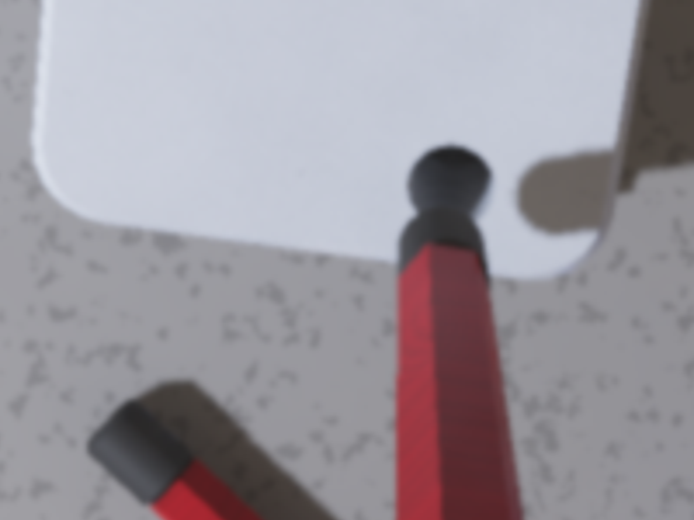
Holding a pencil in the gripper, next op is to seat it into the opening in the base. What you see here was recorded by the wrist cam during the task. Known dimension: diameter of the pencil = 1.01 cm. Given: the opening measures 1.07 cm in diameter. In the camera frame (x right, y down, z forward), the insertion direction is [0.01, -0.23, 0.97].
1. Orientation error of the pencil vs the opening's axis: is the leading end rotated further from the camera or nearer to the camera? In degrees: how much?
further, 1 degree

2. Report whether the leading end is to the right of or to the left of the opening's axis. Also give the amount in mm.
left, 0.6 mm

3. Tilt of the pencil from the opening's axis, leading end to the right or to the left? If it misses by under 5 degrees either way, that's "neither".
neither

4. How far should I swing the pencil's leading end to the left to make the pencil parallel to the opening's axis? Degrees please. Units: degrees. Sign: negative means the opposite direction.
-3

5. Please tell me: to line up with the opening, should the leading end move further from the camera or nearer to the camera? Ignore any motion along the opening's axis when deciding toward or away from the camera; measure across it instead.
nearer

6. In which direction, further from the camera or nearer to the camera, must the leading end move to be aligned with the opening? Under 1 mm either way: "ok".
nearer

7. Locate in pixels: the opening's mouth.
(450, 187)

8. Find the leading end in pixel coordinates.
(441, 246)

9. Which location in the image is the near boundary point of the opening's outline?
(454, 144)

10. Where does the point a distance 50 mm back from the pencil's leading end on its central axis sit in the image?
(455, 442)

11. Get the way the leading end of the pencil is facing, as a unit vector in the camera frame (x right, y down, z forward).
[-0.04, -0.22, 0.98]

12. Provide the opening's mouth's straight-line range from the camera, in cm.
19.5 cm

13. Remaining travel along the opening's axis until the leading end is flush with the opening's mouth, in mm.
11.9 mm

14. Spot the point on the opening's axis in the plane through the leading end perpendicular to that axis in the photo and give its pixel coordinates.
(448, 219)

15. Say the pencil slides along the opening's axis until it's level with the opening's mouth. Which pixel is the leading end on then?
(444, 212)
